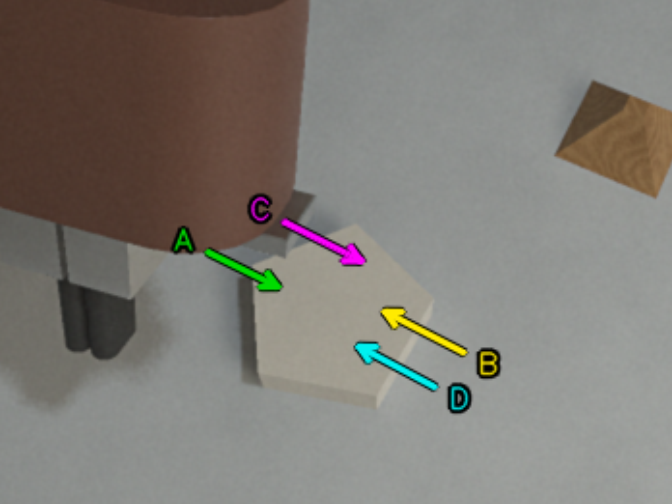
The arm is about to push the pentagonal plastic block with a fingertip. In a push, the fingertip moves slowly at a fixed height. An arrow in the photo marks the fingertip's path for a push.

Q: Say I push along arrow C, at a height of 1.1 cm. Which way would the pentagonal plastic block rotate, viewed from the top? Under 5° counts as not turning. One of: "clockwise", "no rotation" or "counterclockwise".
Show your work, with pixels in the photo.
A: The push goes from [284, 222] to [360, 260].
In the photo, it goes mostly right.
The center of mass is at [336, 317].
The push's line passes above the center of mass.
Pushing right, above the center of mass, turns it clockwise.
Answer: clockwise
